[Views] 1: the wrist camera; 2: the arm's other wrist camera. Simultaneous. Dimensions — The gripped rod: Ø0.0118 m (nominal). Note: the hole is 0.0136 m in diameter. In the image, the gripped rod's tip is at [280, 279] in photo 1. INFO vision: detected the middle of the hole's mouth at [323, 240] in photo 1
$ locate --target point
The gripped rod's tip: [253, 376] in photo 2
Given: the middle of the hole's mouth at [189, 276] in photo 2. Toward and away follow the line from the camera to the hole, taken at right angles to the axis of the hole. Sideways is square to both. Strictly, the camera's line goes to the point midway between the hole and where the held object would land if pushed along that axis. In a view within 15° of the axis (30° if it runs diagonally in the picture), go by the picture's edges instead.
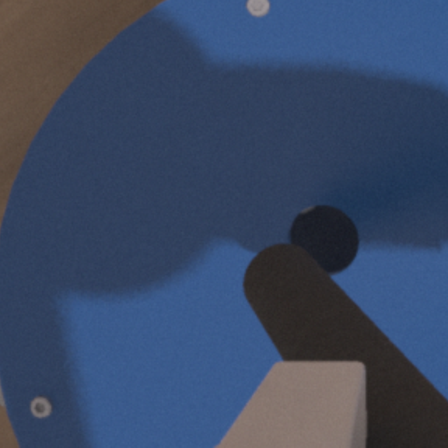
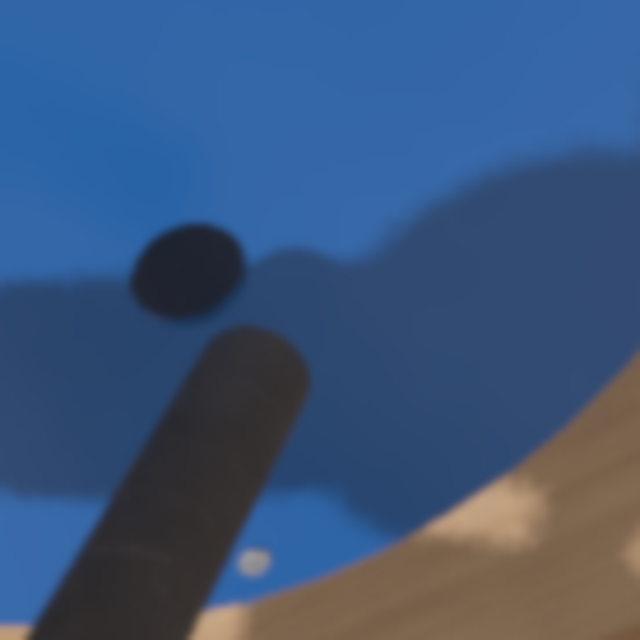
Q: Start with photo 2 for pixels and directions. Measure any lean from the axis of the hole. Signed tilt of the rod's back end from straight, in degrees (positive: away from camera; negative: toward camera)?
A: -14°

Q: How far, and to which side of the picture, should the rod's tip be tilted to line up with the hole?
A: 27° to the left

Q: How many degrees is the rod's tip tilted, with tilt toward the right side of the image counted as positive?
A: 27°
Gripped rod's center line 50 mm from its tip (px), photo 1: [399, 435]
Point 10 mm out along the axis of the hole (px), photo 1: [309, 257]
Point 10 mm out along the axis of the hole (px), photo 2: [208, 322]
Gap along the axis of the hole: 20.9 mm
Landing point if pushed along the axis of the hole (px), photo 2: [208, 274]
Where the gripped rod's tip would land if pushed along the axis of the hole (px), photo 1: [311, 240]
